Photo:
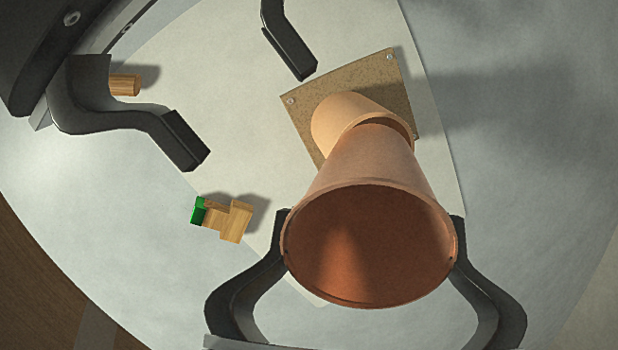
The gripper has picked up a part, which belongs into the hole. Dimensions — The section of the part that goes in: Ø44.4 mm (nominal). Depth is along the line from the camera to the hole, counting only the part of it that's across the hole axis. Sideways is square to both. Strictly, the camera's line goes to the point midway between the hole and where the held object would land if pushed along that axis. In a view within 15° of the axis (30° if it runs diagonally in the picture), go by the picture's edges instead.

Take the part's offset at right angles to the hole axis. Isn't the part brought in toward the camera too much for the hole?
Yes
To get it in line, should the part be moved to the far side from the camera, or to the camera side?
To the far side from the camera, 4.3 mm.
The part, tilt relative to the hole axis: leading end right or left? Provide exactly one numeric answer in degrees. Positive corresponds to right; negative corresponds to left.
+18.4
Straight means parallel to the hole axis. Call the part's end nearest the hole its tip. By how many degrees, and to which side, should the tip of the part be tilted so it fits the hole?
18.4° to the left
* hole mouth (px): [375, 154]
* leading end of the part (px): [372, 161]
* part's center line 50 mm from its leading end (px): [370, 216]
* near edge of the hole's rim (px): [350, 129]
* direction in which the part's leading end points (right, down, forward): [0.05, -0.61, 0.79]
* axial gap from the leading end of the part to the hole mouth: 8.8 mm
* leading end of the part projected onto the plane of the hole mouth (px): [366, 155]
